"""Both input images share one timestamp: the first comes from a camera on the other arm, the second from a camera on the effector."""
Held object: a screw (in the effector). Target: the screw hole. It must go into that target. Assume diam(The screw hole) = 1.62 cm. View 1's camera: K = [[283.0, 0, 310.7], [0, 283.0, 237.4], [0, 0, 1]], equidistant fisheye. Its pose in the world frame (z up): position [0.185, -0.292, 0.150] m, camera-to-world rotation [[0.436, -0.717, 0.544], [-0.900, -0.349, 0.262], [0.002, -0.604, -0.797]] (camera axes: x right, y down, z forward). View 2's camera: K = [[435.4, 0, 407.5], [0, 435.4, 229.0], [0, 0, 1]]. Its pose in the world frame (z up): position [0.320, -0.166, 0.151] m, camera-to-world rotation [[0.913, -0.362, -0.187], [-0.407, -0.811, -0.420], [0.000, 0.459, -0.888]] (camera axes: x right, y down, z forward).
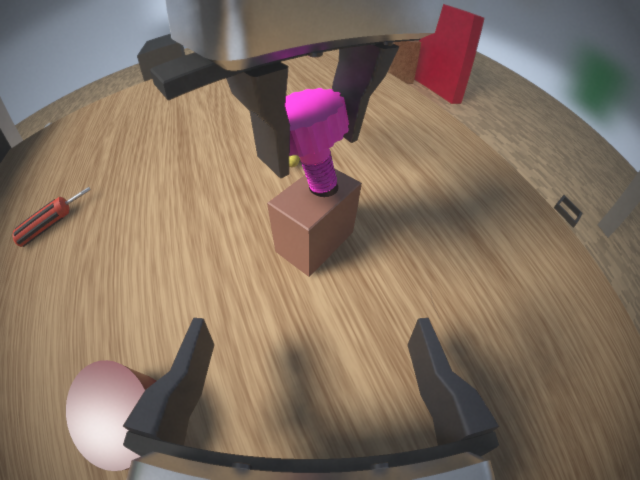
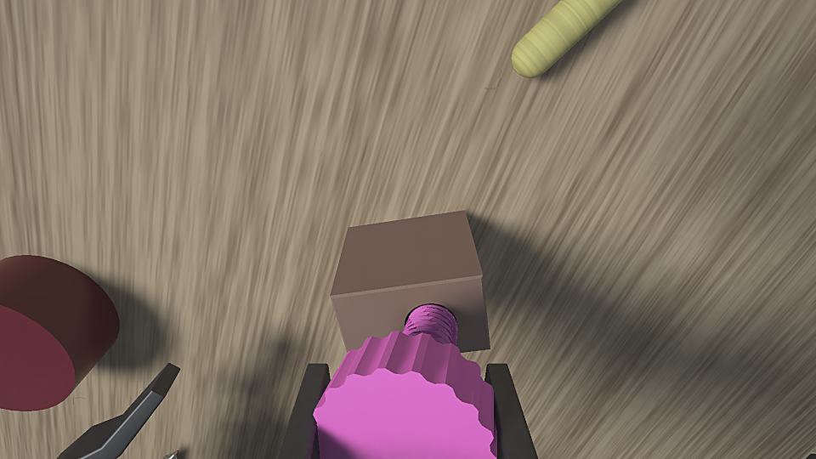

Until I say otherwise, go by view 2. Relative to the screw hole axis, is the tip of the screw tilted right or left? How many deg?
Right, 10.1°
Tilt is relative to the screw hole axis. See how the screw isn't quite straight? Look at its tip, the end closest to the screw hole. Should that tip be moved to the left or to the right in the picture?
Left
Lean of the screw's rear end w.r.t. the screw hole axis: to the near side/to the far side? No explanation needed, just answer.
Near side
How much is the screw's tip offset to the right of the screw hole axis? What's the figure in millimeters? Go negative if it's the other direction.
+0.5
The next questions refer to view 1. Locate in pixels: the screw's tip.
(323, 183)
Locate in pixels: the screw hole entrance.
(323, 186)
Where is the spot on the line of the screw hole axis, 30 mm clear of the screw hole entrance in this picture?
(325, 140)
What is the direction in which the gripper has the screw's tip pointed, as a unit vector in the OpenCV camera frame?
[0.24, 0.58, 0.78]
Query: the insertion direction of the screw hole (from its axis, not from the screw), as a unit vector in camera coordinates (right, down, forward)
[0.00, 0.60, 0.80]
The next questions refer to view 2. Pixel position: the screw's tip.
(432, 326)
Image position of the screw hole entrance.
(430, 324)
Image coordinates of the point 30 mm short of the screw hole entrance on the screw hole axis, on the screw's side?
(436, 404)
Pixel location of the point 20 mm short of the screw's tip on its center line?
(421, 366)
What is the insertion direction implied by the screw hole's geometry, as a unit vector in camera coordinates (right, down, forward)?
[0.00, -0.46, 0.89]
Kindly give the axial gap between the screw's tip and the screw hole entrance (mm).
1.9 mm
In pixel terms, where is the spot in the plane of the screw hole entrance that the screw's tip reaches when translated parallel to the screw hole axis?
(432, 322)
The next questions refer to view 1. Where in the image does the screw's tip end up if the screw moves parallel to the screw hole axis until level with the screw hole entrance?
(323, 185)
